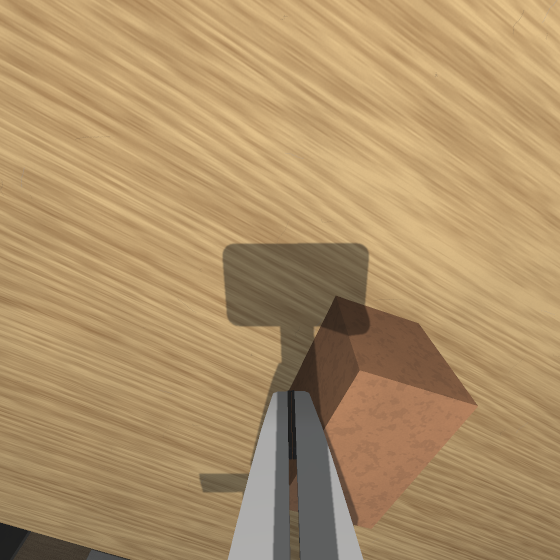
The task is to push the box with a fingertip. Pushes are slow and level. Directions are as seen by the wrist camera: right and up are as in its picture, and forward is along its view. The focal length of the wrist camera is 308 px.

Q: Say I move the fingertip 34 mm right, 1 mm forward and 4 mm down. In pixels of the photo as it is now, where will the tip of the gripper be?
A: (370, 403)

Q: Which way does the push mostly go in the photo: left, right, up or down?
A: right

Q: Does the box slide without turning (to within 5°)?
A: No
